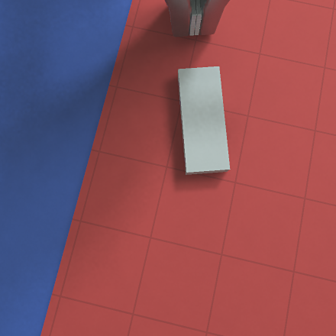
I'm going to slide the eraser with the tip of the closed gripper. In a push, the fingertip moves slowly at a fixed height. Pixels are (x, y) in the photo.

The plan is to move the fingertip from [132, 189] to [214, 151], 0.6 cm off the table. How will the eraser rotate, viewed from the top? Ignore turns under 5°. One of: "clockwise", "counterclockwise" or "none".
counterclockwise
